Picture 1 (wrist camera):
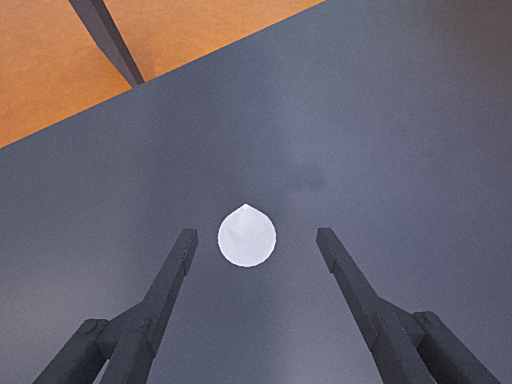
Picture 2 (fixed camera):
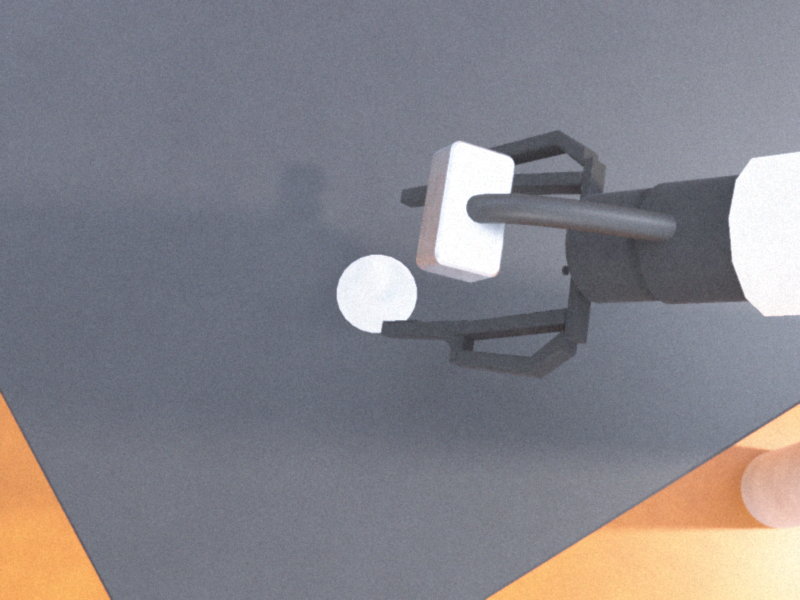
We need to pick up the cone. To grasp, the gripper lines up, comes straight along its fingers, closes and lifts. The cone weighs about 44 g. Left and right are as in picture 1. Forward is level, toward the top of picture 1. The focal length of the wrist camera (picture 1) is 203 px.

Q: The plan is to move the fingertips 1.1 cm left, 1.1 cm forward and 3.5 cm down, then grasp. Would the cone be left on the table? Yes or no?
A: No

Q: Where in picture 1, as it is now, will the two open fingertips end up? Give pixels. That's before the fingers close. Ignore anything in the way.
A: (195, 231) and (287, 231)
